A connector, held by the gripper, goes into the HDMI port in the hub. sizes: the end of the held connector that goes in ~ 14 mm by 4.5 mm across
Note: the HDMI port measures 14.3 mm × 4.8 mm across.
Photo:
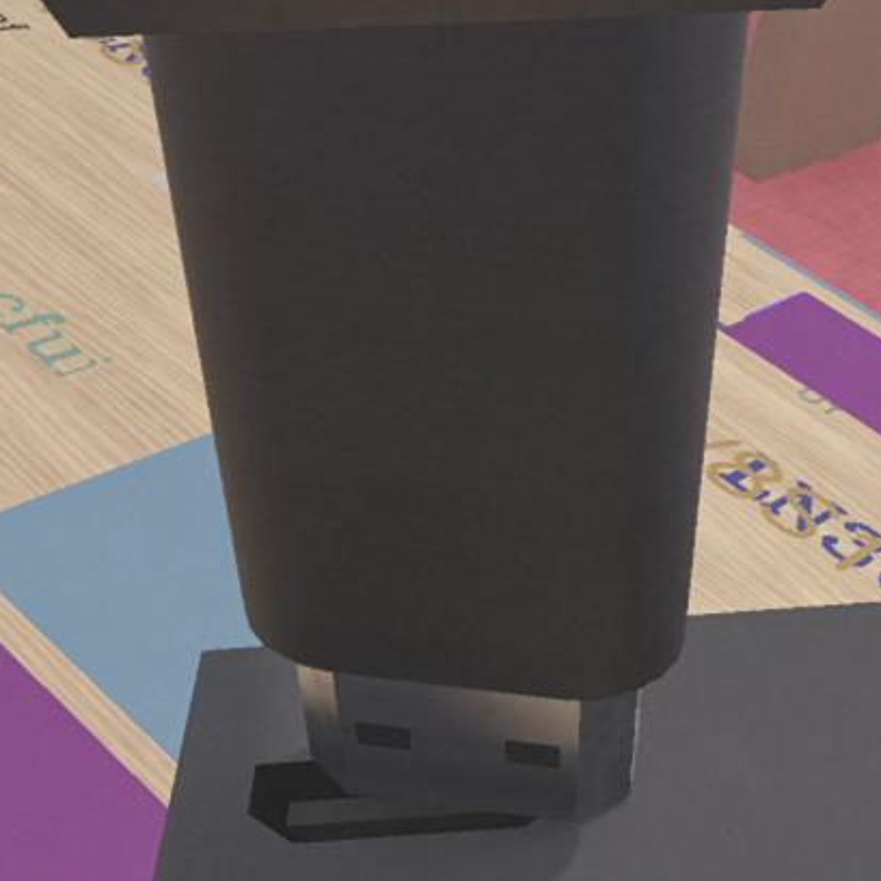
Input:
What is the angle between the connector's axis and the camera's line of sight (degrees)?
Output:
40
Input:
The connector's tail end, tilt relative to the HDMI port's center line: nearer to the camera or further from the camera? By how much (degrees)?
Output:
3 degrees nearer
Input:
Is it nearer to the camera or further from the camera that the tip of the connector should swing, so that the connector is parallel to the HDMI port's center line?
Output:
nearer
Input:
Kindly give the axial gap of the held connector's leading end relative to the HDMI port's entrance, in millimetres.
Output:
0.8
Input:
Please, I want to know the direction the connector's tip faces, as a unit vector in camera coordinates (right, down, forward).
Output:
[-0.03, 0.71, 0.71]
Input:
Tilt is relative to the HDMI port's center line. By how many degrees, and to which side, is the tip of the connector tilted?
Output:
5° to the left
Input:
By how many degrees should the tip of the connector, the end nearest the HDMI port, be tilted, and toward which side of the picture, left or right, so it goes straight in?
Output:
5° to the right
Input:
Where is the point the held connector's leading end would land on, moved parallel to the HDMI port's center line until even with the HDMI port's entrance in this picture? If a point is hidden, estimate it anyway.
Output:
(473, 784)
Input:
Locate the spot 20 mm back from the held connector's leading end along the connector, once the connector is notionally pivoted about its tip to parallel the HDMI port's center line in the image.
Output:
(404, 382)
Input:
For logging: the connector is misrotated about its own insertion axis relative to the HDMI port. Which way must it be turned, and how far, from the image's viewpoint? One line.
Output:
counterclockwise 10 degrees
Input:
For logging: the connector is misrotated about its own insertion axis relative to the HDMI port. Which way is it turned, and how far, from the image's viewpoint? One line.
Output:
clockwise 10 degrees
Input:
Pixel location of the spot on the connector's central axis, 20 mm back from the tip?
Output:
(456, 392)
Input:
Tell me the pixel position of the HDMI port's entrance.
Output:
(411, 793)
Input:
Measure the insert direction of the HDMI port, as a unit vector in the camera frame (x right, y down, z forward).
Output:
[0.06, 0.73, 0.68]
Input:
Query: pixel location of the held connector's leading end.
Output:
(471, 771)
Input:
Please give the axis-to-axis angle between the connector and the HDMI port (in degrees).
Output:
6
